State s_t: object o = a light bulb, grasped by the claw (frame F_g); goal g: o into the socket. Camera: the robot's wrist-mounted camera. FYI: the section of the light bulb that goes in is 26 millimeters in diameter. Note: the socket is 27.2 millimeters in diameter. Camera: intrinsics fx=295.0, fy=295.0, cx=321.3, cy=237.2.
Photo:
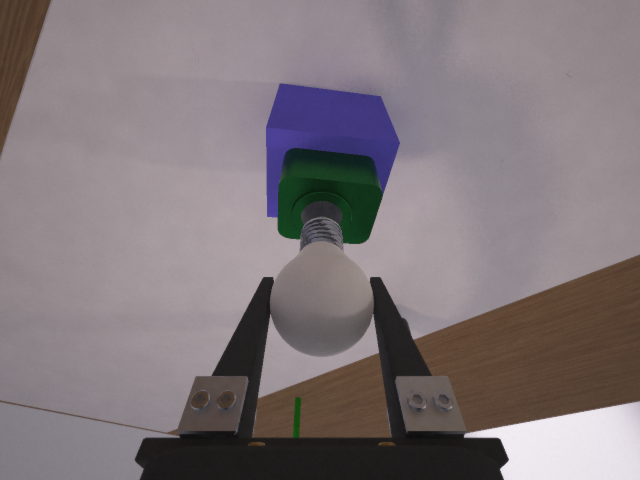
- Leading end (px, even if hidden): [321, 232]
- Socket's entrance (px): [321, 217]
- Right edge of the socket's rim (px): [342, 217]
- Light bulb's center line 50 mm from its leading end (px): [321, 292]
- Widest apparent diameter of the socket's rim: 41 px
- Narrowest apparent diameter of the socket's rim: 31 px
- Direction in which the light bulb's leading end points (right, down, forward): [0.00, -0.60, 0.80]
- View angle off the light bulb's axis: 36°
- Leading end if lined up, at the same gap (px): [321, 232]
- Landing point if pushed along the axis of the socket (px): [321, 217]
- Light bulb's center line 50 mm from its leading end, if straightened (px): [321, 300]
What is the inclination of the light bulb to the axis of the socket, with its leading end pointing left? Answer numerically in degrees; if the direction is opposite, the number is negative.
0
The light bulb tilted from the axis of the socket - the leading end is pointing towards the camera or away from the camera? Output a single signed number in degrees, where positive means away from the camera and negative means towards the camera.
7
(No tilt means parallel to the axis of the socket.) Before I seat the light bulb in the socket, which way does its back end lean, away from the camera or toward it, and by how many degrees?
Toward the camera, by 7 degrees.
